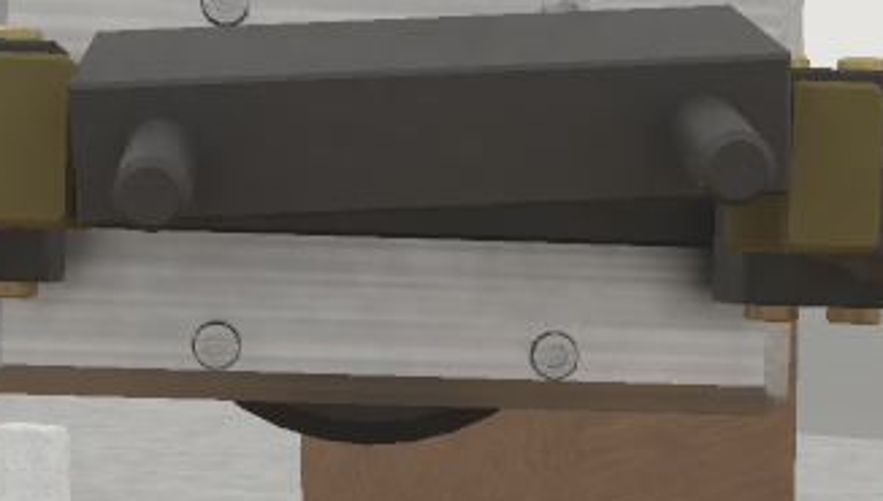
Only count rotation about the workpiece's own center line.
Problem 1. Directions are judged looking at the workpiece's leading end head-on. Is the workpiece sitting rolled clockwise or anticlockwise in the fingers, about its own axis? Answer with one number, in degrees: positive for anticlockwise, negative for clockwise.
4.5

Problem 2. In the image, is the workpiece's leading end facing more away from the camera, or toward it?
toward

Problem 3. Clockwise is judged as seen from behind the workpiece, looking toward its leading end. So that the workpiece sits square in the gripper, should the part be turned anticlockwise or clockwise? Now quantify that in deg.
4.5° anticlockwise
